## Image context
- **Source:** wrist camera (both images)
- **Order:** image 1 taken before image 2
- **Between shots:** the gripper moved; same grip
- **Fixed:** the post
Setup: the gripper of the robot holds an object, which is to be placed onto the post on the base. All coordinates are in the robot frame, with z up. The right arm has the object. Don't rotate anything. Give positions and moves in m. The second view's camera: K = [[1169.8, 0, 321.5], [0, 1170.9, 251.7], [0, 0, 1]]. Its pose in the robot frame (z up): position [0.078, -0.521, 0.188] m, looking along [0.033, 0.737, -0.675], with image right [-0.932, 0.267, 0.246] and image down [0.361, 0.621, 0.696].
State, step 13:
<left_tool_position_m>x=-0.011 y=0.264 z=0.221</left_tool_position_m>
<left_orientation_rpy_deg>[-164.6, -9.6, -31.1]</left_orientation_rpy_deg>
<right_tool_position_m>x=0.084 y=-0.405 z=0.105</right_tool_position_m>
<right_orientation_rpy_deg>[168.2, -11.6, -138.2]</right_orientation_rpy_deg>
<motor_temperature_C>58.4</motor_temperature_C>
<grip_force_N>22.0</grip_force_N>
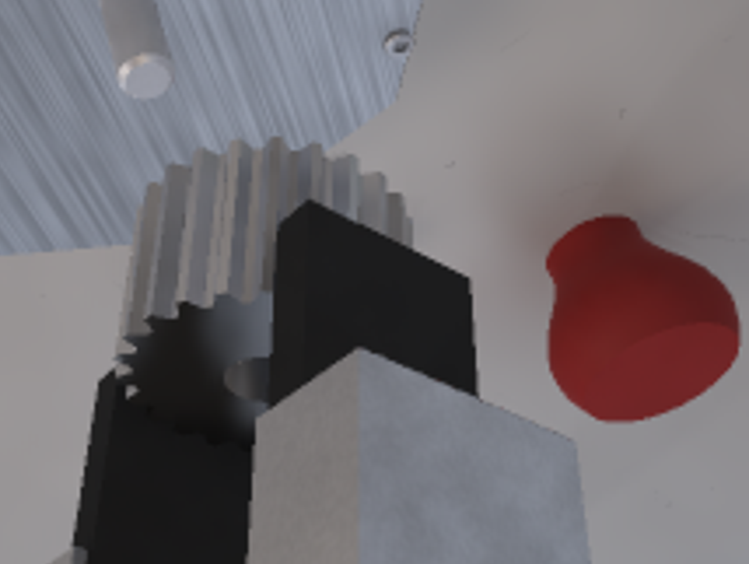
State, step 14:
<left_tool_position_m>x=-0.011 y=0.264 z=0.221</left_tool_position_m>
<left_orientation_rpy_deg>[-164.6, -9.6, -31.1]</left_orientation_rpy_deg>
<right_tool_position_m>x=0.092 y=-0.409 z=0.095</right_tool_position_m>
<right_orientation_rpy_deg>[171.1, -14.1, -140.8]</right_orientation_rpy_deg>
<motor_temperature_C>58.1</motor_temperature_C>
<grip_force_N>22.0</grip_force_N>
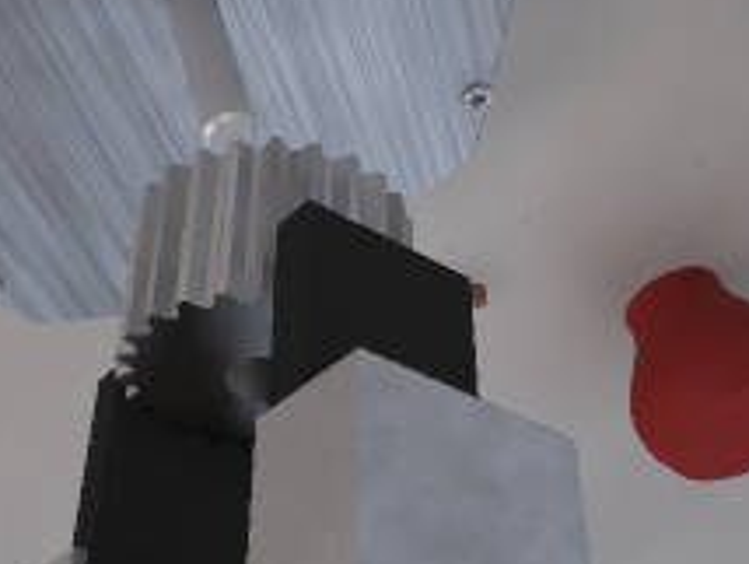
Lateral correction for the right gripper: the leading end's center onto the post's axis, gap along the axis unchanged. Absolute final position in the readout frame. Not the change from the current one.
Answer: x=0.094 y=-0.408 z=0.095

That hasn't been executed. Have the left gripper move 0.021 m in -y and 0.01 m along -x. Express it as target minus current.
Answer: x=-0.010 y=-0.021 z=0.000

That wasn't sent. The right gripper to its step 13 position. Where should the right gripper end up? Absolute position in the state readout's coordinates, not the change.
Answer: x=0.084 y=-0.405 z=0.105
